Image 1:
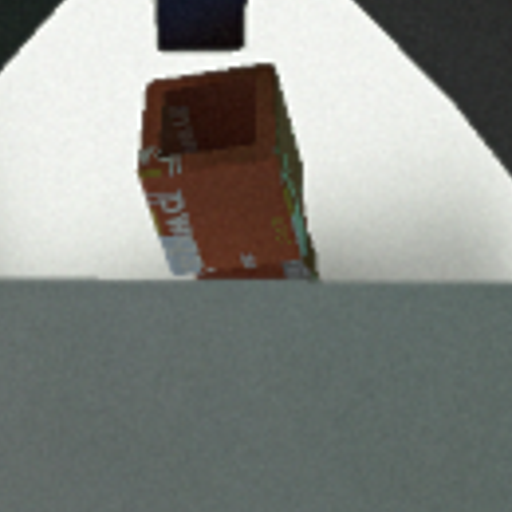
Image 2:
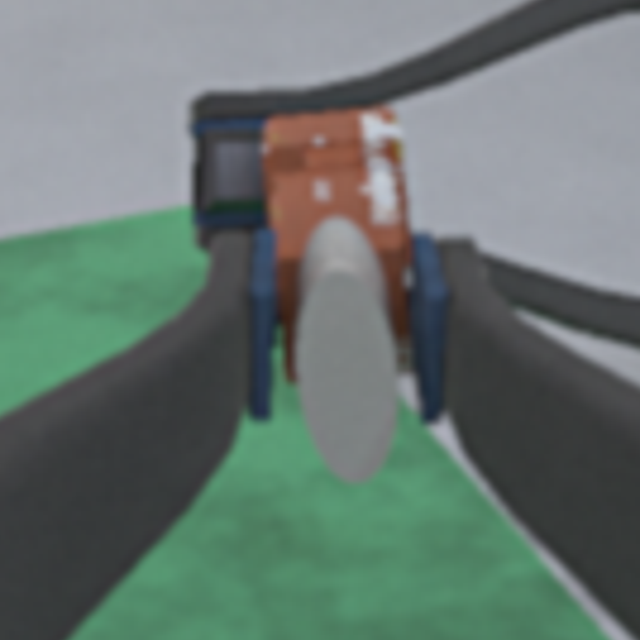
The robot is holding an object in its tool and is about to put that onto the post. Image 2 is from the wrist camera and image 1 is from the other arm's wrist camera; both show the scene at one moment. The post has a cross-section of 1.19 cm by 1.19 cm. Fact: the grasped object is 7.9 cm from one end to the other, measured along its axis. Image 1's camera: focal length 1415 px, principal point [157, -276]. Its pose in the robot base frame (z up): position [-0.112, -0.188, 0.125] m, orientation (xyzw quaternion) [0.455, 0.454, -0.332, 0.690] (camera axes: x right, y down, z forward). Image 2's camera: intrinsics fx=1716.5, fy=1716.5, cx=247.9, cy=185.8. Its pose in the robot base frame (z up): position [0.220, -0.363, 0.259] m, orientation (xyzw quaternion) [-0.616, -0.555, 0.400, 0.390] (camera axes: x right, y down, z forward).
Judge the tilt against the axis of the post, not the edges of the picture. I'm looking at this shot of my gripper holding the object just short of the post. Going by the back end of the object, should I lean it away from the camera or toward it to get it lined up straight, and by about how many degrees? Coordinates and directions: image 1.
Toward the camera, 5.4°

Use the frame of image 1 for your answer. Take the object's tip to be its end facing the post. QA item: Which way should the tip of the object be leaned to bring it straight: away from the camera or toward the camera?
The tip should be leaned 5.4° away from the camera.

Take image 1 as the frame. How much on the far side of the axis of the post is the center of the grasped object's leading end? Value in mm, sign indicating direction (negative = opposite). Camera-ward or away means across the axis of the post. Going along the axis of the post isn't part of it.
-13

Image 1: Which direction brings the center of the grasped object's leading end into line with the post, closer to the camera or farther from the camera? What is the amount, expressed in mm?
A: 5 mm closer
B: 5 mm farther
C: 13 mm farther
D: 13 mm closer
C

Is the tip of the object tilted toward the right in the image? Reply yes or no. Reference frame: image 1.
no

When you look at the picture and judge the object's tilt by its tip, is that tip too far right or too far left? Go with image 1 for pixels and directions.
The tip is too far left.
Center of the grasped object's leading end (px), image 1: [208, 116]
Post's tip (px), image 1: [197, 36]
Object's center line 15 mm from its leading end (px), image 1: [233, 199]
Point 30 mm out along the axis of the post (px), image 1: [193, 211]
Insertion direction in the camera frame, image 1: [0.01, -0.93, -0.37]
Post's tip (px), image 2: [244, 170]
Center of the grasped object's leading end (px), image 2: [336, 175]
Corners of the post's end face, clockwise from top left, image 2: [216, 142], [273, 143], [272, 199], [216, 198]
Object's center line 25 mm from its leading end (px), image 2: [339, 224]
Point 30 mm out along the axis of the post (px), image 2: [253, 168]
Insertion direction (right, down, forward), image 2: [-0.04, 0.00, 1.00]
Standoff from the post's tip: 4 mm
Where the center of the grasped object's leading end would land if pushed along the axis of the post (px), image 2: [334, 175]
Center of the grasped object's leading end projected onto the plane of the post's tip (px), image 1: [208, 92]

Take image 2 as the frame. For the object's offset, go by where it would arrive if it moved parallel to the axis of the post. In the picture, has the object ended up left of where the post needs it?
No
